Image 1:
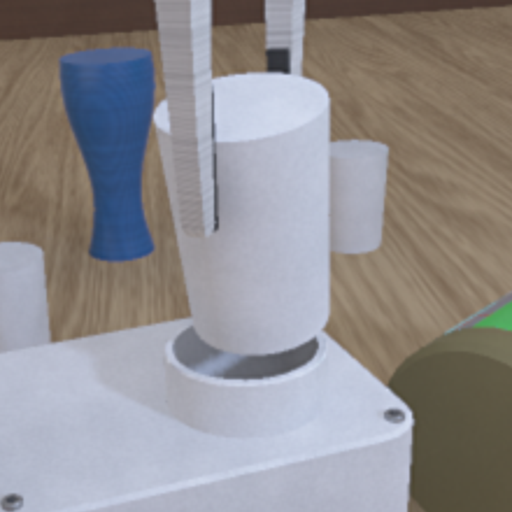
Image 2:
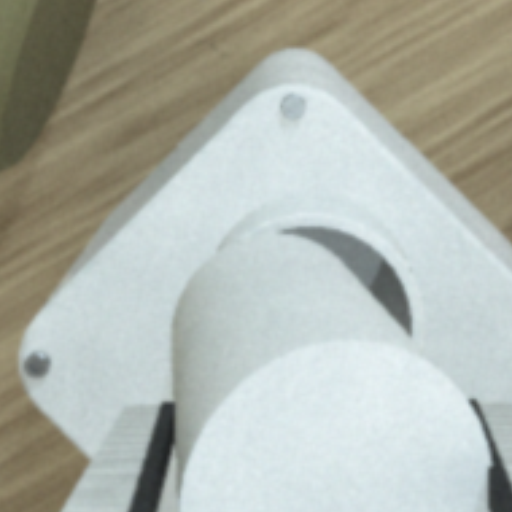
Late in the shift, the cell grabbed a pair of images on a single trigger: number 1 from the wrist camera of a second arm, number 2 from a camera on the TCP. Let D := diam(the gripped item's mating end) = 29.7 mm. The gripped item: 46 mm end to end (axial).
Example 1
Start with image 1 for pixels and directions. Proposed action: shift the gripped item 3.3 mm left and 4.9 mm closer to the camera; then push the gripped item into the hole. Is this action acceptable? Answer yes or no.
No. Swing the gripped item's rear end 4 degrees right and 9 degrees farther from the camera, pivoting on its tip. Then make that move, and push it straight in.
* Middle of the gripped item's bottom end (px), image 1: [260, 314]
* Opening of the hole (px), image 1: [244, 344]
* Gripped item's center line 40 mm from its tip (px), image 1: [243, 134]
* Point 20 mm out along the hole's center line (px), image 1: [242, 253]
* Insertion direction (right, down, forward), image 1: [0.06, 0.90, 0.43]
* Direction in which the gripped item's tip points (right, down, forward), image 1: [0.14, 0.82, 0.56]
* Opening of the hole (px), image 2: [310, 327]
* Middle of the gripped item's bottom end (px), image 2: [270, 332]
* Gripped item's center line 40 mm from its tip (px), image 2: [328, 473]
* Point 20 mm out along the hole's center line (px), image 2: [312, 386]
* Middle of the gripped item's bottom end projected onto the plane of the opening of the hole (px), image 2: [270, 320]
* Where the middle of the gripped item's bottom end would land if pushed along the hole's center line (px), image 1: [260, 333]
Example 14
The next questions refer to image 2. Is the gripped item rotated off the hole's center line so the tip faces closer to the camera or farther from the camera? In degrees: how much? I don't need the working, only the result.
0 degrees
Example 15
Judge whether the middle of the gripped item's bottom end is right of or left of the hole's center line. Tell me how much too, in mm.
Left, 5.9 mm
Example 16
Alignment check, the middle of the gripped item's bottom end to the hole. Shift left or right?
Right
